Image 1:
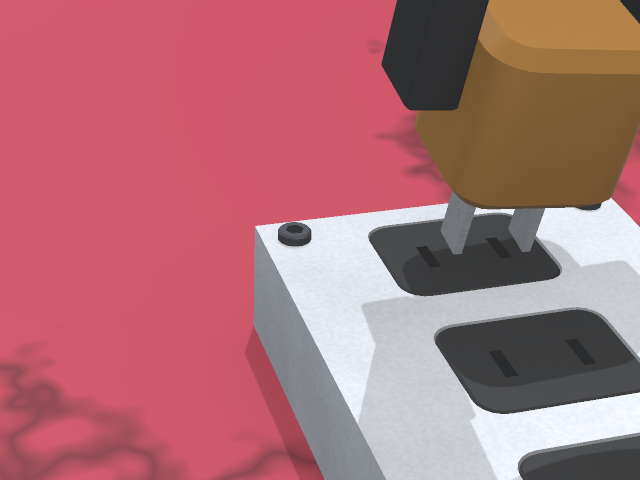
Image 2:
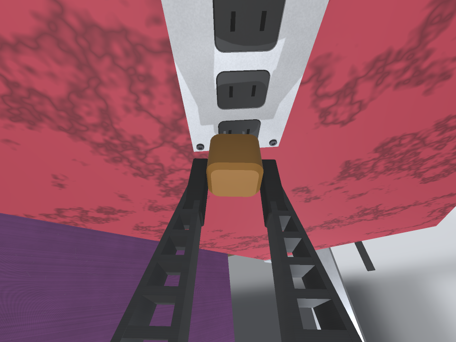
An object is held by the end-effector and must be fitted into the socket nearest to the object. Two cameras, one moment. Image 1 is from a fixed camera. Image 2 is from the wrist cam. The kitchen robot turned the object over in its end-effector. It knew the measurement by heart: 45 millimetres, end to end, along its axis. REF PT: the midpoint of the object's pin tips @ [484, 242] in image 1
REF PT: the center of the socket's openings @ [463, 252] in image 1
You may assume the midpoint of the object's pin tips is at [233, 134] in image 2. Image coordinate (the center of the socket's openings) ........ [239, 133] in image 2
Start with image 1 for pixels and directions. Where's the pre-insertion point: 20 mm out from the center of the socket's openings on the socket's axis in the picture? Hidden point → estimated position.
[474, 145]
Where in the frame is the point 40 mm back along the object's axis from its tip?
[551, 37]
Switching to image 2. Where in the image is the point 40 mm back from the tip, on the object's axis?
[234, 177]
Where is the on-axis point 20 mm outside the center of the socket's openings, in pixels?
[242, 155]
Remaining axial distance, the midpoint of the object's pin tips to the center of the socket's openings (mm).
1 mm
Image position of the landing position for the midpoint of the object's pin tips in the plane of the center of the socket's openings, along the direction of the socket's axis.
[233, 133]
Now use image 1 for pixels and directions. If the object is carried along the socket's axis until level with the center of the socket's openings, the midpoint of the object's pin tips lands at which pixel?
[483, 249]
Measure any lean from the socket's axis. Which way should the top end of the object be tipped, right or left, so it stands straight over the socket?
It should be tipped left.
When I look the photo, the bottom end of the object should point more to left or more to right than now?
right
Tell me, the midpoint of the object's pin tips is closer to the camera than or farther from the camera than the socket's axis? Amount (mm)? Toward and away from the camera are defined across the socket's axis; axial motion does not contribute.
Farther, 2 mm
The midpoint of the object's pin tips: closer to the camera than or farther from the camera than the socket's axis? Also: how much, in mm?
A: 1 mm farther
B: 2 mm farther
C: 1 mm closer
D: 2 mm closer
B
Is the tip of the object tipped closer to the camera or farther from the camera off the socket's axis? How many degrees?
Farther, 6 deg
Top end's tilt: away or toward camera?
toward
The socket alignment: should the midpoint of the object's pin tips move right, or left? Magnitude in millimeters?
Left, 3 mm
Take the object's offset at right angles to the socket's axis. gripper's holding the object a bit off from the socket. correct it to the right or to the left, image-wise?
to the left
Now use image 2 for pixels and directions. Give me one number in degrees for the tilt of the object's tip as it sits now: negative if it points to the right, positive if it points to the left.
-5°
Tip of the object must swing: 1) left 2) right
1
